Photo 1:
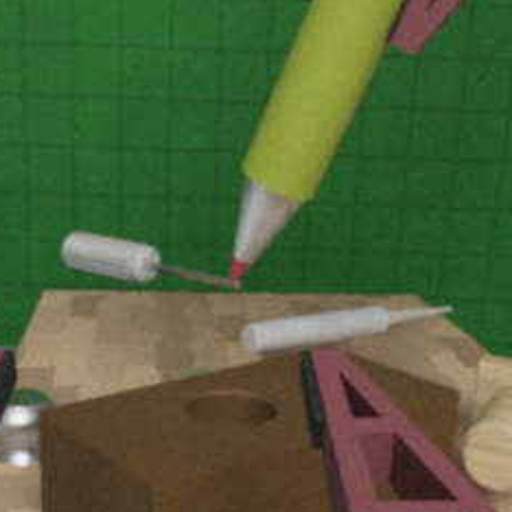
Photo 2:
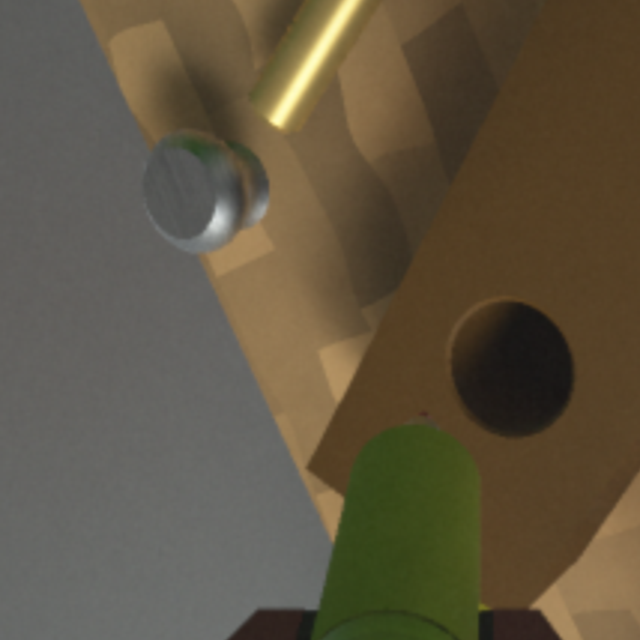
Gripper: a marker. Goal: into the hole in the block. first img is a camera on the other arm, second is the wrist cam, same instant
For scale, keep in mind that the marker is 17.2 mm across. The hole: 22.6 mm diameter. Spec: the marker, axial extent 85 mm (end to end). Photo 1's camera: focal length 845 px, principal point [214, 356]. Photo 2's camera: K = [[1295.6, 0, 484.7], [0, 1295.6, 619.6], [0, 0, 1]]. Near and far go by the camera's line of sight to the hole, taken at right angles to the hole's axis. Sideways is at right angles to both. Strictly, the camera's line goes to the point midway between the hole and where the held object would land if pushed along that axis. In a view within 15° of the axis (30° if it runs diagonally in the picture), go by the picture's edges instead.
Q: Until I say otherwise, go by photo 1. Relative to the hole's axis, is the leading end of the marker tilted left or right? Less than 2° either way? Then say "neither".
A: Left
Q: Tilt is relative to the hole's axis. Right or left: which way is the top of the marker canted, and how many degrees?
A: Right, 19.9 degrees
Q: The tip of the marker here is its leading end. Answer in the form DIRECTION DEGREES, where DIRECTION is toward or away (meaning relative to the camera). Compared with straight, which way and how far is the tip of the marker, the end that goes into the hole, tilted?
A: away 13.5
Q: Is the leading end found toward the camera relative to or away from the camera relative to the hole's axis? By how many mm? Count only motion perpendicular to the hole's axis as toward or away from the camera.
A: Toward, 0.6 mm
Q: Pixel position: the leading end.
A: [232, 280]
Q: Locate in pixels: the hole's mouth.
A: [231, 406]
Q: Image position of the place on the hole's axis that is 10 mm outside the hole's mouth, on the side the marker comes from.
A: [232, 368]
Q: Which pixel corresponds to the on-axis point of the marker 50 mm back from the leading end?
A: [323, 79]
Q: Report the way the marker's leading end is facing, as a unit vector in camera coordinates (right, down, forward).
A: [-0.37, 0.79, 0.50]
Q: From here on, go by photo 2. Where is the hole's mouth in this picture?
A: [508, 368]
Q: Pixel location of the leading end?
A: [423, 417]
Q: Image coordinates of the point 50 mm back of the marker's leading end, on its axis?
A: [405, 565]
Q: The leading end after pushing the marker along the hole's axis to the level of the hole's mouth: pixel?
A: [505, 373]
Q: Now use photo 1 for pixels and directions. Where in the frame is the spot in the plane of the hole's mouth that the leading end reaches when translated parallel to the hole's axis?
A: [227, 407]
